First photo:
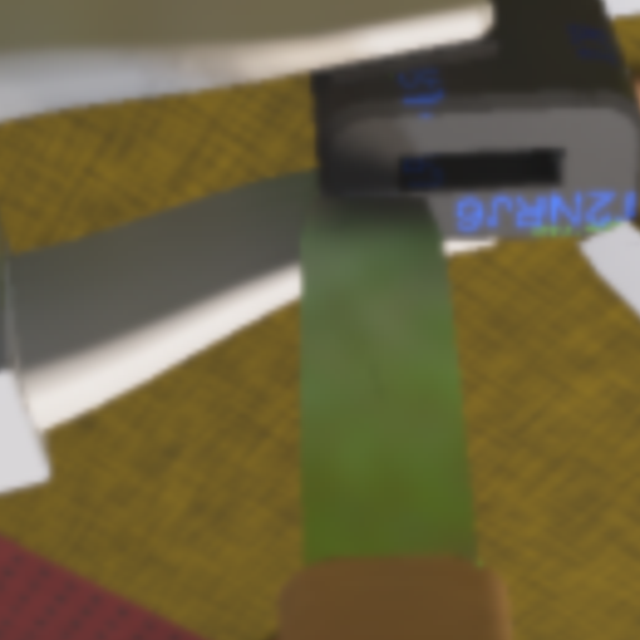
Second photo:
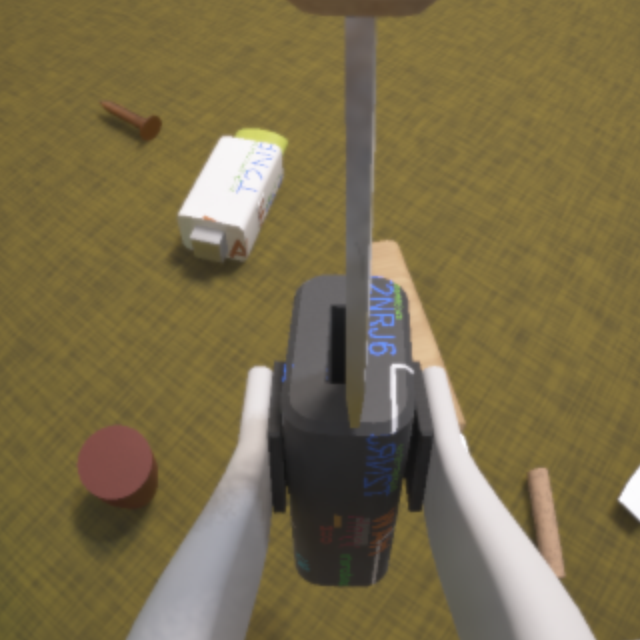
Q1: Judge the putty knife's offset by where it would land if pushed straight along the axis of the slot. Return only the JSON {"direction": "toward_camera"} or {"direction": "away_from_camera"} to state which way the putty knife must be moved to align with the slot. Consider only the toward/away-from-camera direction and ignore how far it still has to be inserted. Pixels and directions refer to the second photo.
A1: {"direction": "away_from_camera"}
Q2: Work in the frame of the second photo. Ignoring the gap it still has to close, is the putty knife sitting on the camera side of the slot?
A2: Yes
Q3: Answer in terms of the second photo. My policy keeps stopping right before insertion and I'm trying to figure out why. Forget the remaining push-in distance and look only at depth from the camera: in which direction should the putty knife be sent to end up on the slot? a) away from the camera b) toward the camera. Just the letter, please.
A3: a
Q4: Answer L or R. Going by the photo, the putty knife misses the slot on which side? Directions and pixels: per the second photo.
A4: R
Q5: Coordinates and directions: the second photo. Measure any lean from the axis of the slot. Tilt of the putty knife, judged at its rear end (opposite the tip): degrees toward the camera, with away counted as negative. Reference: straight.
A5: 2°
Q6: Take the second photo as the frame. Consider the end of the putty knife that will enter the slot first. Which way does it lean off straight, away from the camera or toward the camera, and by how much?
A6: Away from the camera, 2°
